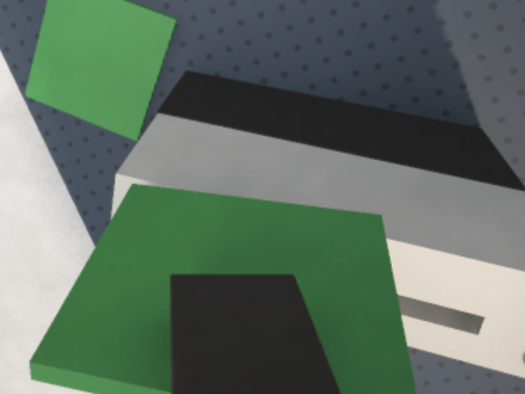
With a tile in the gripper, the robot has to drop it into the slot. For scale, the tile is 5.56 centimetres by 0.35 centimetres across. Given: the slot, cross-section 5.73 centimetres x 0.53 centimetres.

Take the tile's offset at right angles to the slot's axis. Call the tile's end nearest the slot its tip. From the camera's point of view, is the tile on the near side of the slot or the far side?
The near side.
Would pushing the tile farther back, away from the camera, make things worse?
No
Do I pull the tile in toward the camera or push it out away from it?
Push it out away from the camera, 25.9 mm.
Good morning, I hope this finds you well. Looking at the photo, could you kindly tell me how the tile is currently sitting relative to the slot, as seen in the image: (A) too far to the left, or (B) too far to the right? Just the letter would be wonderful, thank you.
A
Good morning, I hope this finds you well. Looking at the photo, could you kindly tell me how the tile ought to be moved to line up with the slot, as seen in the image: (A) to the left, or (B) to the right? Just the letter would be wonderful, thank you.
B
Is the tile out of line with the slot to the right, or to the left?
left
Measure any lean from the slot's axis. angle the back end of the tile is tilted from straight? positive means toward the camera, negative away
-2°
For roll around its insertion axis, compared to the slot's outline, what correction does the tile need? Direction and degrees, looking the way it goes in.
Clockwise 7°
